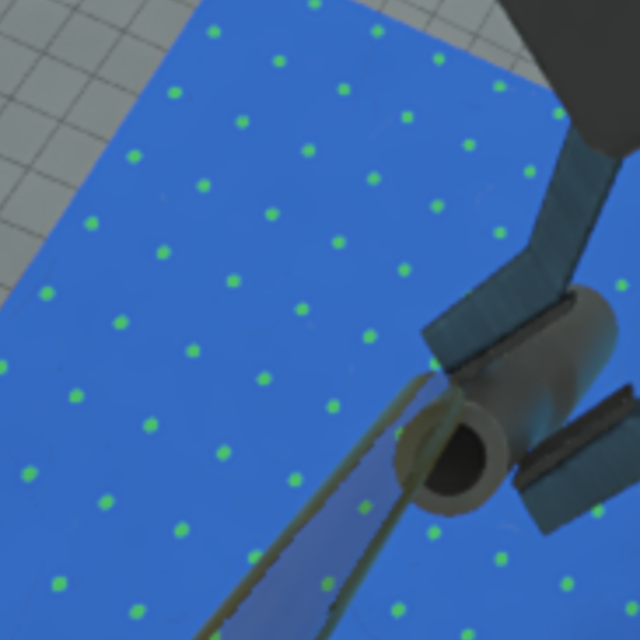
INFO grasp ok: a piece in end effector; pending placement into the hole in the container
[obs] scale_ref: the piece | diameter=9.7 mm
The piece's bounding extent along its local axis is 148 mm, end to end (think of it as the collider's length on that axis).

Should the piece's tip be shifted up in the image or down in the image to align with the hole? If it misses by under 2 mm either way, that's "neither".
Down

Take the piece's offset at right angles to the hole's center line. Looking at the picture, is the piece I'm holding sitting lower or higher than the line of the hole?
higher

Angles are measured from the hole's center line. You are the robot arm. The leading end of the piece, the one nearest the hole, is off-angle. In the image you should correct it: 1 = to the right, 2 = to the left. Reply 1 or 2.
1

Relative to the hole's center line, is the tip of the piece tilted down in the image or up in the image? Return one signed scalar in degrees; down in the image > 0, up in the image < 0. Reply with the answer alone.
-1

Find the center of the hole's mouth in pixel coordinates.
x=450, y=458

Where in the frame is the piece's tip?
x=430, y=405

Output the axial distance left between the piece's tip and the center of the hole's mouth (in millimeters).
4 mm

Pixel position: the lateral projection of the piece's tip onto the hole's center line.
x=441, y=468

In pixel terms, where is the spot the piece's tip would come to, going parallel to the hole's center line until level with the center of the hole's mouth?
x=439, y=397
